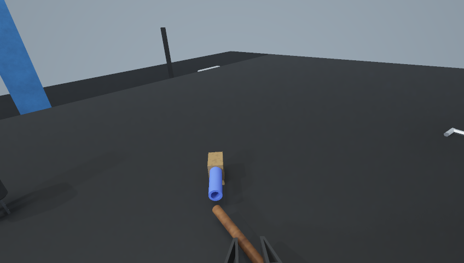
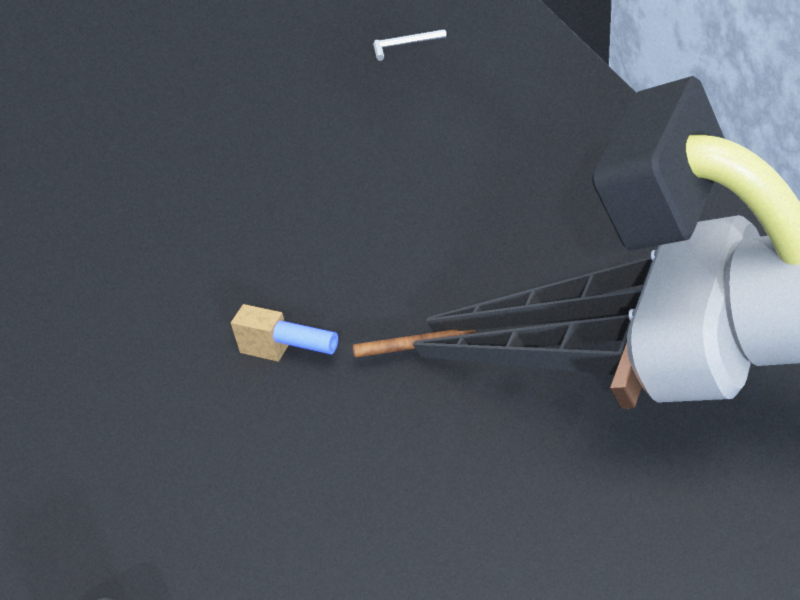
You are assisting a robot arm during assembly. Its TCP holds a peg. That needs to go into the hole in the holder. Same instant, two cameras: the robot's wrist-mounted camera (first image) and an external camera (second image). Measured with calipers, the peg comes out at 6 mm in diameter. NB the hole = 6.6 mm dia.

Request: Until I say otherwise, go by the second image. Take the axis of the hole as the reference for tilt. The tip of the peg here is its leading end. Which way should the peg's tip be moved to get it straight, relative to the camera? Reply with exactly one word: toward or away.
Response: away
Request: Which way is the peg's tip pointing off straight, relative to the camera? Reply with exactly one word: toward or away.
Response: toward
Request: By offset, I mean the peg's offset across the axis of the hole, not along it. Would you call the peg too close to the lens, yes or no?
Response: No
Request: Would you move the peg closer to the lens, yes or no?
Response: Yes
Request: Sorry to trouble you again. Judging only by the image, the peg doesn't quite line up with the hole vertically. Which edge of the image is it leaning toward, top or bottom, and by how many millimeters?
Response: Bottom, 1.4 mm
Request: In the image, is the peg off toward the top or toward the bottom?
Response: Bottom
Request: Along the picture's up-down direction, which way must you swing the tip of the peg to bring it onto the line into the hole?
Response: Upward
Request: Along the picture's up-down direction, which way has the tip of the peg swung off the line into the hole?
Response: Downward
